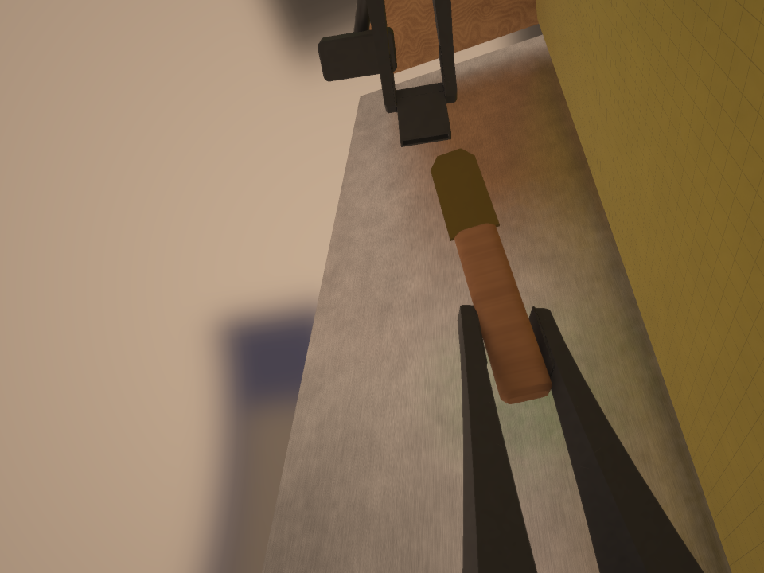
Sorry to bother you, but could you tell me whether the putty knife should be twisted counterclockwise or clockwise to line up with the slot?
Clockwise
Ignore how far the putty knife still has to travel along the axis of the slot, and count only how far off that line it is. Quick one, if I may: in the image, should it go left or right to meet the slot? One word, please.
left
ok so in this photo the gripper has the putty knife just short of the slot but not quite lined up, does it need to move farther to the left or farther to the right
farther to the left
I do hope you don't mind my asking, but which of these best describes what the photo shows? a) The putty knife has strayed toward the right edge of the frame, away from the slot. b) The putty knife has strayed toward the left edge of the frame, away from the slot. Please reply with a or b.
a
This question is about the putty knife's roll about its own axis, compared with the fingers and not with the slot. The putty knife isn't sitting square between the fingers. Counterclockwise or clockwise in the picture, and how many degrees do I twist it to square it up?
Clockwise, 19°
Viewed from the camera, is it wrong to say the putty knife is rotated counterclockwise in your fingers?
No
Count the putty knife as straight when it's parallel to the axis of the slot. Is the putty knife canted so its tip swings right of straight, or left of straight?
Left
